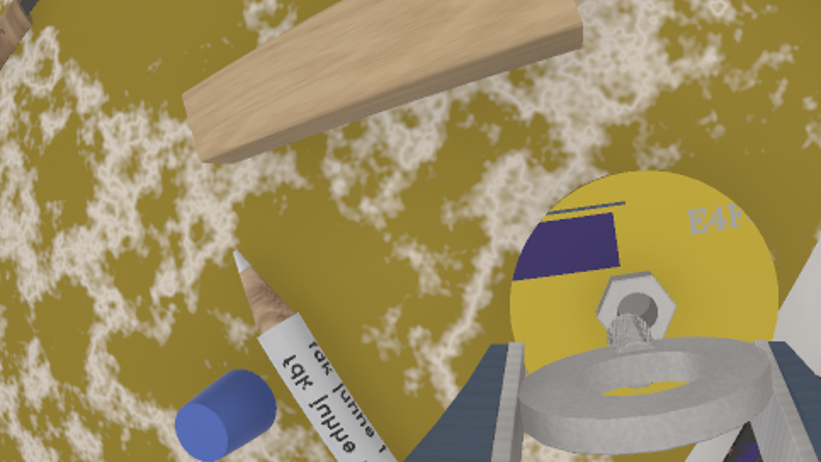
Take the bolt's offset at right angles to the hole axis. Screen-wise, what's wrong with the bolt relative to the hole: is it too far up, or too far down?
It's too far down on the screen.
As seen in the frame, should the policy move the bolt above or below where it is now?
Above
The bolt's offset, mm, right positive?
-3.2 mm
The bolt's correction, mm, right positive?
3.2 mm
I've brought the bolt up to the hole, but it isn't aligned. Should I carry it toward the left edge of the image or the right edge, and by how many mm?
The right edge, 3.2 mm
